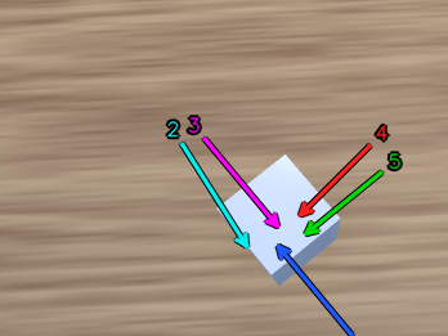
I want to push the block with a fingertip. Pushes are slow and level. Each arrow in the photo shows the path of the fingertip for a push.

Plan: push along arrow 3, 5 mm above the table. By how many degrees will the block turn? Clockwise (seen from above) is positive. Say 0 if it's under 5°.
0
